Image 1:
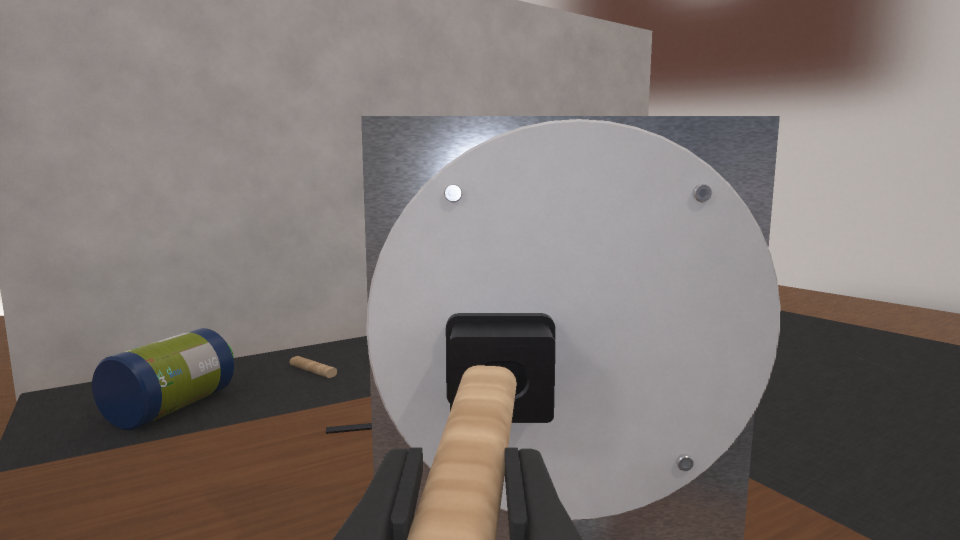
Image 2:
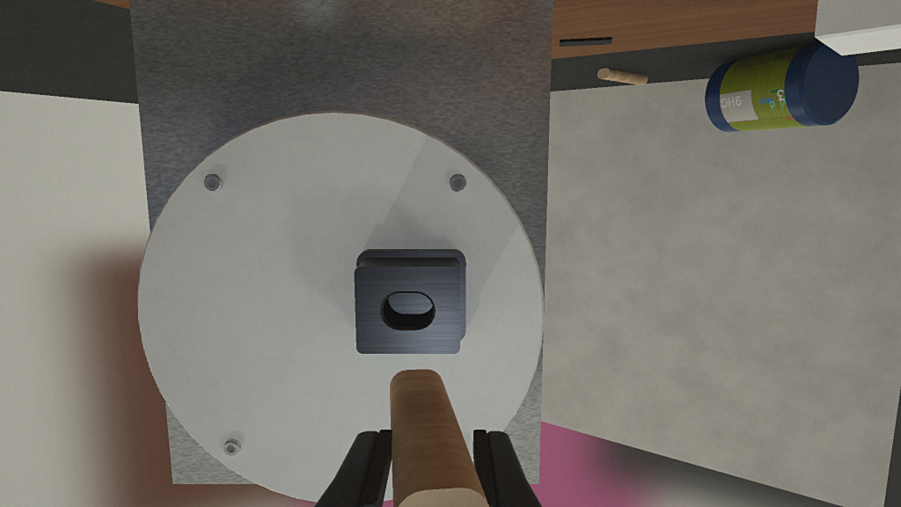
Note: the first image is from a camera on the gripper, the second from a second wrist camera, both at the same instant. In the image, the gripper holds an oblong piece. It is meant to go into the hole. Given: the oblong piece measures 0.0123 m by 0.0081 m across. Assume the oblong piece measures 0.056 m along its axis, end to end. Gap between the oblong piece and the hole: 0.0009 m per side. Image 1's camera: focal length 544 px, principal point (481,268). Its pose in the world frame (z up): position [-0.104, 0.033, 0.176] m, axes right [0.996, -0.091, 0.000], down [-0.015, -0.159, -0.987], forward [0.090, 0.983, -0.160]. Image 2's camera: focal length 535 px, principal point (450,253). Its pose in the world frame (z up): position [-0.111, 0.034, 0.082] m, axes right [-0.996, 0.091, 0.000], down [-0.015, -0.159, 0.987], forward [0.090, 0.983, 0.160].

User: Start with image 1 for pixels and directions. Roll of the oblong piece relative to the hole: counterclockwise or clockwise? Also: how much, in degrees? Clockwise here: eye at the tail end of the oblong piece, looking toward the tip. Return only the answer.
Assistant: 0°

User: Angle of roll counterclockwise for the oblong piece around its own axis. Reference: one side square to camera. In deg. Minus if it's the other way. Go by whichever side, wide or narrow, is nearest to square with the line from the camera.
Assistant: 12

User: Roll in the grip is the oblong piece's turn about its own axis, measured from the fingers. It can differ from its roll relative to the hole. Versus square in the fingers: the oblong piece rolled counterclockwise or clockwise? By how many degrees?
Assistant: 0°

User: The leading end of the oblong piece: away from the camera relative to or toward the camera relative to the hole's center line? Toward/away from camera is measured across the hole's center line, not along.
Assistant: Toward

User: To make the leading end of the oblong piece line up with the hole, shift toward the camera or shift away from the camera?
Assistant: Away

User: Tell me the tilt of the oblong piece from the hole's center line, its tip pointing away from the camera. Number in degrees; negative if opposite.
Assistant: -5

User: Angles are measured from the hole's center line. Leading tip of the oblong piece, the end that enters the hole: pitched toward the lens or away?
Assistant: Toward the lens
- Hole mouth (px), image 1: (502,380)
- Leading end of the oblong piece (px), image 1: (489,382)
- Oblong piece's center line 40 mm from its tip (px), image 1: (460,503)
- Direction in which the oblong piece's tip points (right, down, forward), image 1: [0.12, -0.26, 0.96]
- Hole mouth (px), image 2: (407,310)
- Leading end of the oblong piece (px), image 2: (416,386)
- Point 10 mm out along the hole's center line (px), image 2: (404,321)
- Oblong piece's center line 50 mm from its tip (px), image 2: (438,497)
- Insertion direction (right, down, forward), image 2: [0.00, -0.16, 0.99]
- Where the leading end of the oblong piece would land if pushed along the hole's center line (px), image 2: (422,346)
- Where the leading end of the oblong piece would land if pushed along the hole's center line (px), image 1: (487,344)

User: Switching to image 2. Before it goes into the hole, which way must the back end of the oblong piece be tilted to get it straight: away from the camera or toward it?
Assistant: The back end must be tilted 7° away from the camera.

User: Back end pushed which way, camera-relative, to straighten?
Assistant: Away from the camera.
